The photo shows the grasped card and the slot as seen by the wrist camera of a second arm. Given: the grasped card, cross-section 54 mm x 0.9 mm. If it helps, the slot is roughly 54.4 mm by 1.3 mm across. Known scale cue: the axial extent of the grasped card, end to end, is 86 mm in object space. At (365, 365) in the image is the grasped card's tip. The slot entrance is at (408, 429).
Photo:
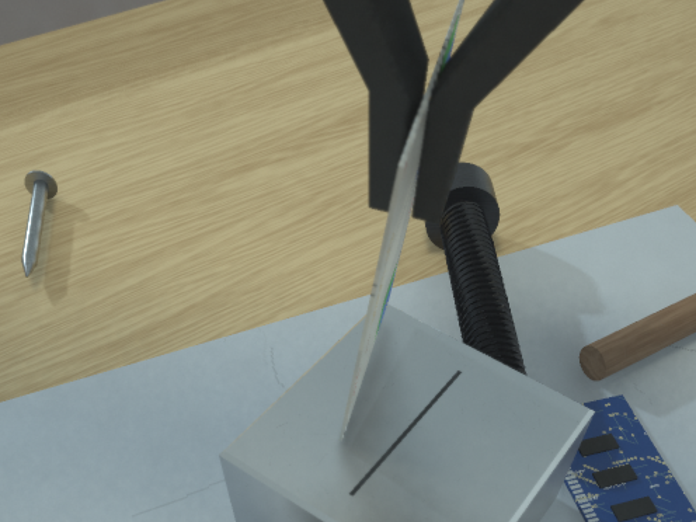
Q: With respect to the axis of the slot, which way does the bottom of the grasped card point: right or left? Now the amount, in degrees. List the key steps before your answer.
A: Bottom at (365, 365)
50 mm back along its center line: (398, 228)
If it were straight, that would be at (370, 210)
The difference has a component of 29.3 px right
At about 4.41 px/mm, that's 29.3 / 4.41 = 6.6 mm
Its rear end leans asin(6.6 / 50) = 8° that way, so its bottom points left
Answer: Left, 8°

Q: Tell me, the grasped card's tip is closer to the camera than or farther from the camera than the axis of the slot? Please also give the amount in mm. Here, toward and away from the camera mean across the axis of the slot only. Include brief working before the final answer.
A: Bottom at (365, 365), slot at (408, 429)
Gap along the axis ≈ 3.2 mm
Pushed straight in, it lands at (365, 373)
Its miss has a component of 52.8 px farther from the camera
Scale that way ≈ 2.69 px/mm
Offset = 52.8 / 2.69 = 19.6 mm
Answer: Farther, 19.6 mm

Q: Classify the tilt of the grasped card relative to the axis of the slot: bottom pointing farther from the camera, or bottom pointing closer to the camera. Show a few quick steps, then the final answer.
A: Bottom at (365, 365)
50 mm back along its center line: (398, 228)
If it were straight, that would be at (370, 210)
The difference has a component of 13.1 px closer to the camera
At about 2.8 px/mm, that's 13.1 / 2.8 = 4.7 mm
Its rear end leans asin(4.7 / 50) = 5° that way, so its bottom points farther from the camera
Answer: Farther

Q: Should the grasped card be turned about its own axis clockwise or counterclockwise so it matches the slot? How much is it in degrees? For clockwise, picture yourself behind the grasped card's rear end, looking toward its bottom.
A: Clockwise, 21°

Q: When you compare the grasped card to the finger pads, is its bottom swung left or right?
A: Left
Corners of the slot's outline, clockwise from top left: (456, 372), (460, 374), (355, 493), (350, 491)
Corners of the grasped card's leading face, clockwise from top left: (385, 301), (388, 301), (343, 437), (340, 436)
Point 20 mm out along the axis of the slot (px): (414, 379)
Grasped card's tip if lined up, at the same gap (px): (409, 422)
